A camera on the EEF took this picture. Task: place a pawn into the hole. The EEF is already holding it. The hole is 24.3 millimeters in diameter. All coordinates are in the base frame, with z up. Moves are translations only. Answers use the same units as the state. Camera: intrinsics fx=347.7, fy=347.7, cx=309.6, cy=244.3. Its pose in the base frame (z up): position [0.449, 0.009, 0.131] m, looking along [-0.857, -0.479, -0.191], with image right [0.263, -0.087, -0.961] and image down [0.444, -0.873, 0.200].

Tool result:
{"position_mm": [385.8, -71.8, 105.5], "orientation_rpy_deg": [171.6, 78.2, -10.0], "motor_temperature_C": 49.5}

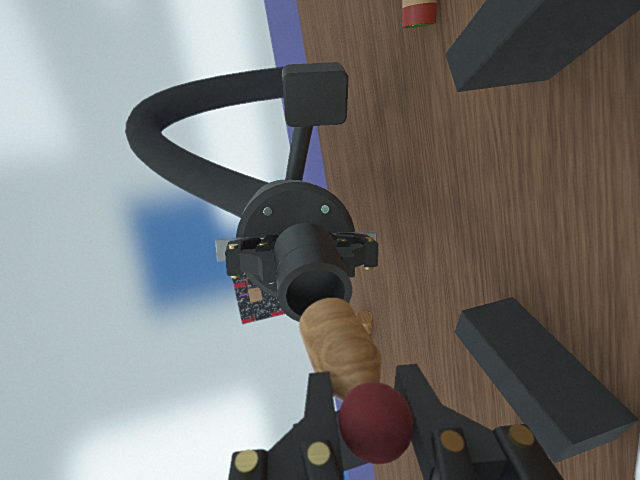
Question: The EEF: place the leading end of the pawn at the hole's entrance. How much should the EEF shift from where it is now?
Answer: [-21.0, -3.6, -1.8]
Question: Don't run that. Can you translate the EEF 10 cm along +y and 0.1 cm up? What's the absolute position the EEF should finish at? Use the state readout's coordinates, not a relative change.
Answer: [385.8, 28.2, 106.5]
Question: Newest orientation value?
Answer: [171.6, 78.2, -10.0]
